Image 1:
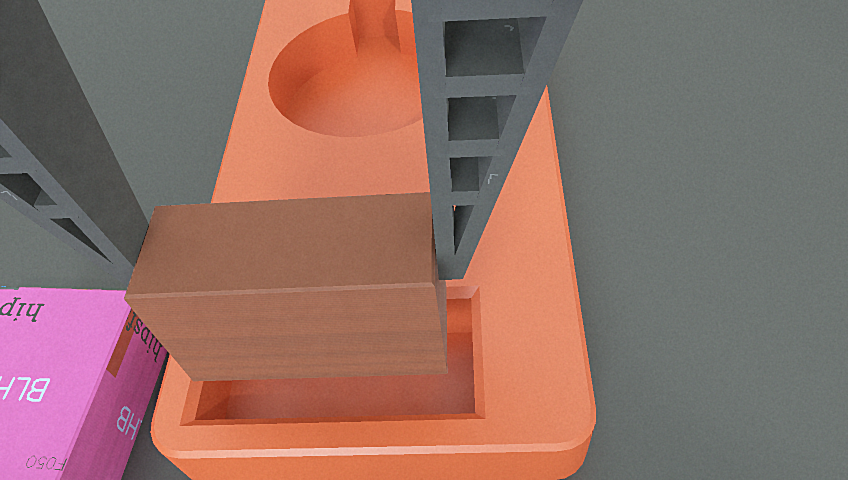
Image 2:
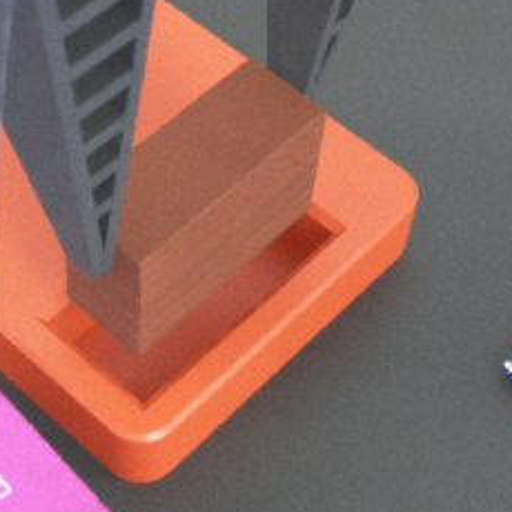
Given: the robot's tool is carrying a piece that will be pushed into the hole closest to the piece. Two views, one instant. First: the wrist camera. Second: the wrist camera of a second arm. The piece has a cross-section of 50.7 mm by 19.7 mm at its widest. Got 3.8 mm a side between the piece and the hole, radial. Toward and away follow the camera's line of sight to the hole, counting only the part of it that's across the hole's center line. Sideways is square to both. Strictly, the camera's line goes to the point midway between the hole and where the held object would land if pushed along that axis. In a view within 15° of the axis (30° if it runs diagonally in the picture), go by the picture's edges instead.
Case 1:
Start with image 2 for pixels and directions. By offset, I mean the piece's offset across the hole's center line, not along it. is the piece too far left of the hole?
yes
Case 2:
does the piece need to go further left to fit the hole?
no
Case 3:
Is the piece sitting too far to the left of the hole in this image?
Yes
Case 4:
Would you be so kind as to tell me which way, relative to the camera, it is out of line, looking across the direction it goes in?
Toward the camera
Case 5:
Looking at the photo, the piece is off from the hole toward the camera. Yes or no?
Yes
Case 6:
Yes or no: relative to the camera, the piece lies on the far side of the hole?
No
